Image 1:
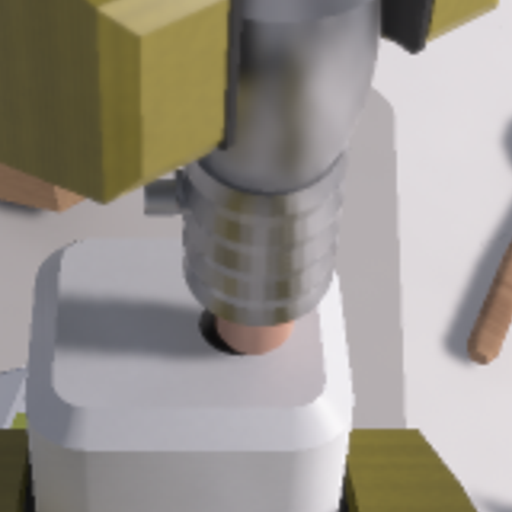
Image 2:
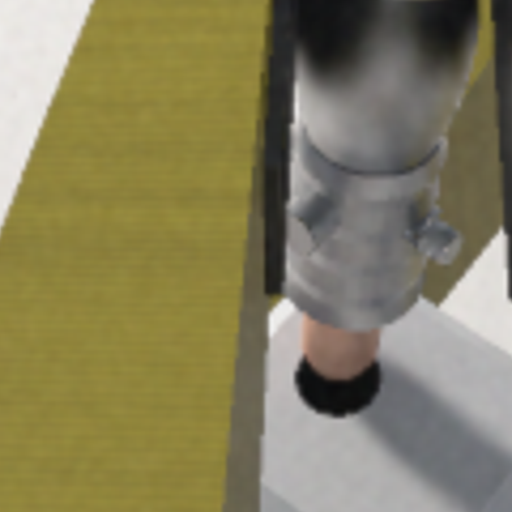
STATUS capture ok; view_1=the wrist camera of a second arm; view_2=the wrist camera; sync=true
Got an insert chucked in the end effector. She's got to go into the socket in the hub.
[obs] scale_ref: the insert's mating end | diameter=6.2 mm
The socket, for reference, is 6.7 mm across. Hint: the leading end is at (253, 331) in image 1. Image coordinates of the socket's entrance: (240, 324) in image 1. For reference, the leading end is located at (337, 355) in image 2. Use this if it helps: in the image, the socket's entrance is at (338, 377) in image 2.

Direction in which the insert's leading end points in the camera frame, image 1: [0.02, 0.59, 0.81]
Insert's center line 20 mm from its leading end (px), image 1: (264, 171)
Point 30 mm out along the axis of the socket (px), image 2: (331, 120)

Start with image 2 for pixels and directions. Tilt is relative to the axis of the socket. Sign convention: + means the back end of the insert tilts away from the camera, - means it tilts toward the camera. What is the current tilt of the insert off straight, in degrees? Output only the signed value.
+7.0
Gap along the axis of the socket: 1 mm
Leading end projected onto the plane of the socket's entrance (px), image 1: (253, 335)

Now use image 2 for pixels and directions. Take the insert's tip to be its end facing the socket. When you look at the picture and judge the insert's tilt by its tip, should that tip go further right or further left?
The tip should go further right.

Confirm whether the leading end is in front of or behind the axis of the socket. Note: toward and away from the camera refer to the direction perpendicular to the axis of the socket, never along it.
Behind
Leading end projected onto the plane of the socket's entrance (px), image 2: (337, 359)
